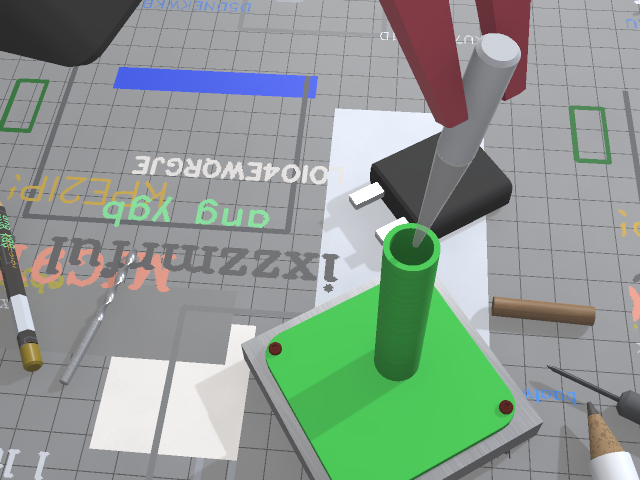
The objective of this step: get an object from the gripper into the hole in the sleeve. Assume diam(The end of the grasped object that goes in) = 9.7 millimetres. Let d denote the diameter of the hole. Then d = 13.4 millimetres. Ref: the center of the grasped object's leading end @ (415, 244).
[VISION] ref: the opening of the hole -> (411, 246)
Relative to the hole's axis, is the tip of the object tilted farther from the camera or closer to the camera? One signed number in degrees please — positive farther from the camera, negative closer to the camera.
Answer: 1

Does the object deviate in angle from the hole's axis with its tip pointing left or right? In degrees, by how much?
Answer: 8° left

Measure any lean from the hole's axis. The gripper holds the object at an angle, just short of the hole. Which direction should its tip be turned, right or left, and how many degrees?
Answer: Right, 8 degrees

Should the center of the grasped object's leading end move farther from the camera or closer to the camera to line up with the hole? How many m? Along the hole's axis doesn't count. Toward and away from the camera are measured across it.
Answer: 0.000 m
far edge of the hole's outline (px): (414, 228)
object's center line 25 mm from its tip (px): (435, 199)
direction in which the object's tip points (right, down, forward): [-0.11, 0.51, 0.85]
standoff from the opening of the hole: 0.002 m
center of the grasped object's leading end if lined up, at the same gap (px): (412, 243)
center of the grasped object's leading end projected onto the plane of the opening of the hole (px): (415, 247)
